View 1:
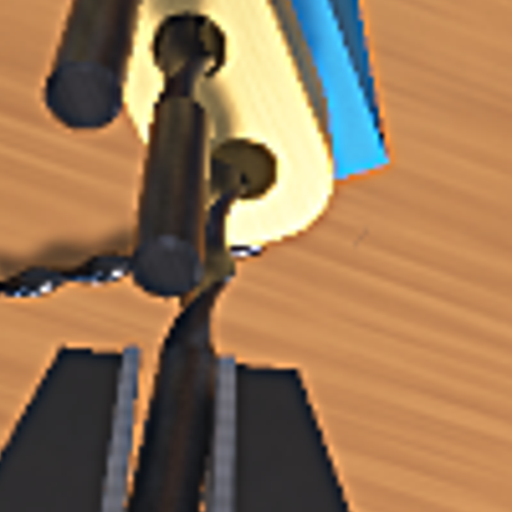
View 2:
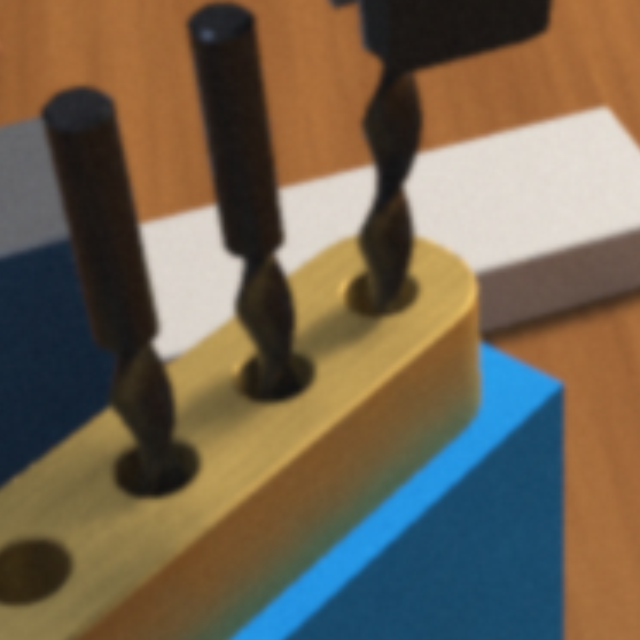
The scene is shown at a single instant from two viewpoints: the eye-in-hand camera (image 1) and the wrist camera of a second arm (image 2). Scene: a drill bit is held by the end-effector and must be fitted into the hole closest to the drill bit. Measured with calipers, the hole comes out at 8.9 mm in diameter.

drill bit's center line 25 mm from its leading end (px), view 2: [392, 120]
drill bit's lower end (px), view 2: [382, 292]
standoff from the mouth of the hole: 2 mm
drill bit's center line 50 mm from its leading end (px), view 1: [167, 484]
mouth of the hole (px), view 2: [380, 291]
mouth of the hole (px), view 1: [241, 171]
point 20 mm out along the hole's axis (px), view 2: [367, 153]
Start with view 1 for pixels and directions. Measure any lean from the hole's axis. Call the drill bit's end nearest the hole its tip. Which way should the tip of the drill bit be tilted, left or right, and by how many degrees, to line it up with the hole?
Left, 5 degrees
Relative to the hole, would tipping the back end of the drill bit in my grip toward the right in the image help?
Yes
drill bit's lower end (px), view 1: [224, 172]
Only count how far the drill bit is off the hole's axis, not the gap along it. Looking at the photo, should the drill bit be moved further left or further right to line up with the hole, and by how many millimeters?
Further right, 2 mm
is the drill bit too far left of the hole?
yes
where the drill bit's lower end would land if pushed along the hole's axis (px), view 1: [225, 165]
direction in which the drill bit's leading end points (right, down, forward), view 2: [-0.12, 0.71, 0.69]
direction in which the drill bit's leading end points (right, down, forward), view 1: [0.12, -0.53, 0.84]
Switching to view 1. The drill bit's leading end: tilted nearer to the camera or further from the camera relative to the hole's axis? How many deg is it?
nearer, 5°
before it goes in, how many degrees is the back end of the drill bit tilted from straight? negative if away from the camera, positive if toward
-5°
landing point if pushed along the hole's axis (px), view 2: [383, 303]
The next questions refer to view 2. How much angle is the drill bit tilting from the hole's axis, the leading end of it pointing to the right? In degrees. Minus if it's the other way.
-6
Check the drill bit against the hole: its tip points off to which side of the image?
Left
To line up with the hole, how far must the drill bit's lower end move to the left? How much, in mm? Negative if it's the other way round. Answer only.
0
